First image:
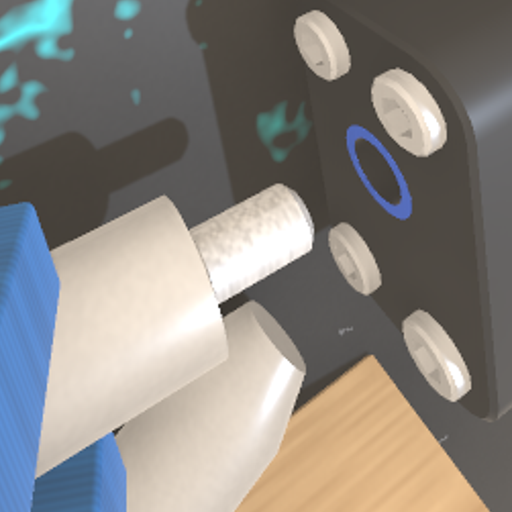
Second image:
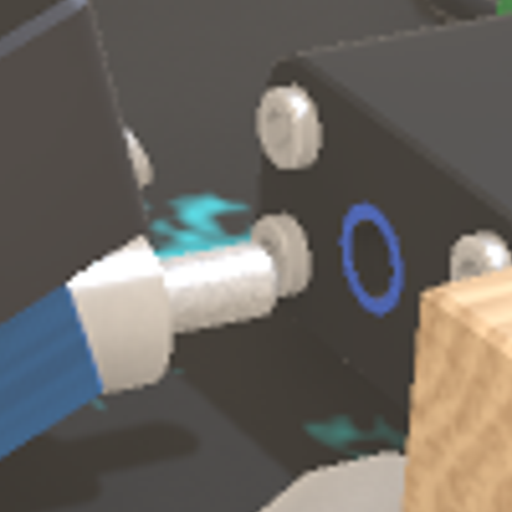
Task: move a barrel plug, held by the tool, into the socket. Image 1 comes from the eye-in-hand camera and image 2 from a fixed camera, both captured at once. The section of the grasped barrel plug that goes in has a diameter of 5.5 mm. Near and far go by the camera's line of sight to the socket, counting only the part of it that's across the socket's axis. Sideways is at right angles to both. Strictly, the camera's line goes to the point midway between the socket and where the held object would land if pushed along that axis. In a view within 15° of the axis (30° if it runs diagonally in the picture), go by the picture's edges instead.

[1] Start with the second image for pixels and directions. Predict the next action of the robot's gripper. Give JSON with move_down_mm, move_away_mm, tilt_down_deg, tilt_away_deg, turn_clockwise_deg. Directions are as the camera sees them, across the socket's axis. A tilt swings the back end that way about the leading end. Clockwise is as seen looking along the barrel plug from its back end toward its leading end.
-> {"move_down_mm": 0.3, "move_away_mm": -0.5, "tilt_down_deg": 1, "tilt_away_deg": -2, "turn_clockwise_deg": 0}
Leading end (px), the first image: (300, 212)
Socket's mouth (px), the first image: (377, 170)
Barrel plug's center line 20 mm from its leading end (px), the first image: (89, 329)
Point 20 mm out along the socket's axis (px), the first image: (191, 282)
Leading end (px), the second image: (266, 277)
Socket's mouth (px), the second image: (371, 258)
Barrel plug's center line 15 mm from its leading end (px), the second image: (84, 312)
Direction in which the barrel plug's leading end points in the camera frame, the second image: [0.88, -0.21, 0.43]
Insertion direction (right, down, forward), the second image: [0.86, -0.23, 0.46]
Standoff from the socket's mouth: 8.8 mm
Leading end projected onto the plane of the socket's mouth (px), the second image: (367, 255)
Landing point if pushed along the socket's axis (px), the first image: (376, 166)
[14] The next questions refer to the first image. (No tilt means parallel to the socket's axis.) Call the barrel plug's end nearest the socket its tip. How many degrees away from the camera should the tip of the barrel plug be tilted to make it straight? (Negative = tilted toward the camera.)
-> -2°
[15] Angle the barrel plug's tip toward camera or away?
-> toward
